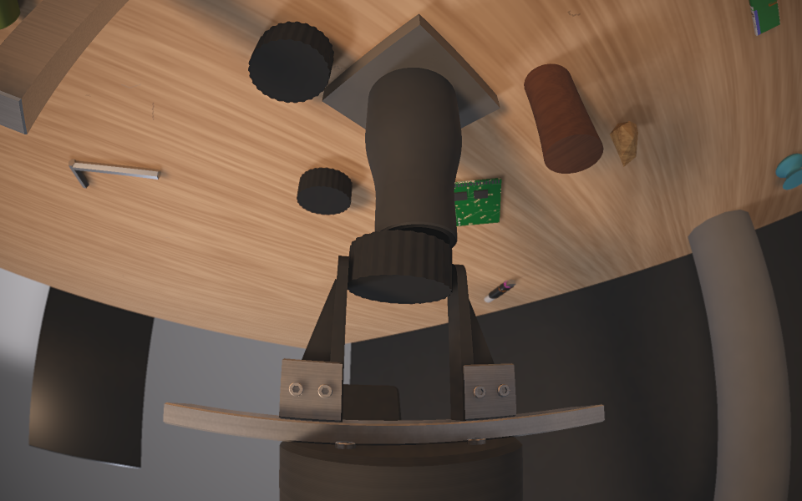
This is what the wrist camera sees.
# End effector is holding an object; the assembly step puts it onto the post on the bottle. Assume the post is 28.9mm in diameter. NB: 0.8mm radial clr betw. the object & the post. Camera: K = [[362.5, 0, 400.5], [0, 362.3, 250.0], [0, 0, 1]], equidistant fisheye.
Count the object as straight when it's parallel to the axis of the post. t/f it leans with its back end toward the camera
false
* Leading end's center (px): (401, 251)
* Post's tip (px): (415, 243)
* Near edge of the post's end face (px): (416, 224)
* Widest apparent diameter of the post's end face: 80 px
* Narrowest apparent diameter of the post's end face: 35 px
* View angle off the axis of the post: 65 degrees
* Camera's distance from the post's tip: 12.5 cm
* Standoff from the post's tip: 3.6 mm
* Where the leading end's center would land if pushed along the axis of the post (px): (401, 242)
